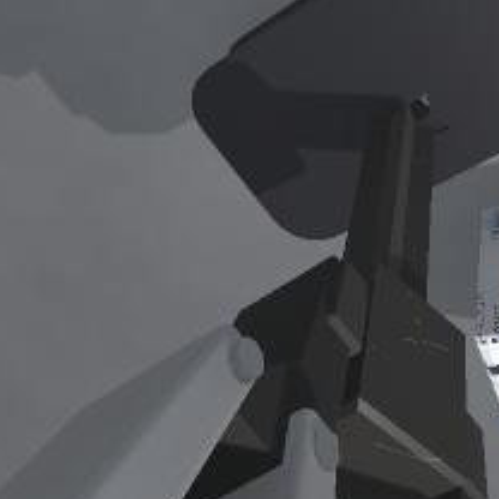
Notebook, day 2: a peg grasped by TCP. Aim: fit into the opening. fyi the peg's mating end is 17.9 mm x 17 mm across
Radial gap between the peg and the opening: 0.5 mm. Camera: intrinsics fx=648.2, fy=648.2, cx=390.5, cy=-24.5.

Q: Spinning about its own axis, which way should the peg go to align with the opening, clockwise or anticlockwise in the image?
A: It should go clockwise.
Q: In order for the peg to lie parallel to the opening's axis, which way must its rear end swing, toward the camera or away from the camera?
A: Toward
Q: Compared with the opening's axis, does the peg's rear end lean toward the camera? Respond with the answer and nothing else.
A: No
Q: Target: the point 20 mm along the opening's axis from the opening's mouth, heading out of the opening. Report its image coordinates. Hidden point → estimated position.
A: [401, 164]
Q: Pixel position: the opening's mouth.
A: [413, 124]
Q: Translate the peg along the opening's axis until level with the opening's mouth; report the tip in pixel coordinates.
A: [401, 126]
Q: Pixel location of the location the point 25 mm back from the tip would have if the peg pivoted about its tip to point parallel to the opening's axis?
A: [384, 181]
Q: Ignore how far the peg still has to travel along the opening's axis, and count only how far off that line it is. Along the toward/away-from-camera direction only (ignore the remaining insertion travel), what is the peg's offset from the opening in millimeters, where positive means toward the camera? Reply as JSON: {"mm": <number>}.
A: {"mm": -2}
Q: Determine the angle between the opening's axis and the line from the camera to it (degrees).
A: 30.7
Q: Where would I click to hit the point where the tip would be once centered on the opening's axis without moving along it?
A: [412, 126]
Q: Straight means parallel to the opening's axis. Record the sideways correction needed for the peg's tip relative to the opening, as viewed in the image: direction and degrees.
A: Right, 6.5°
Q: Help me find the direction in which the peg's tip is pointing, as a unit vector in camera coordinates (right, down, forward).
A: [0.09, -0.40, 0.91]
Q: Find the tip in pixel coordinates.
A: [401, 128]
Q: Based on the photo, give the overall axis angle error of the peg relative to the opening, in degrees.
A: 8.3
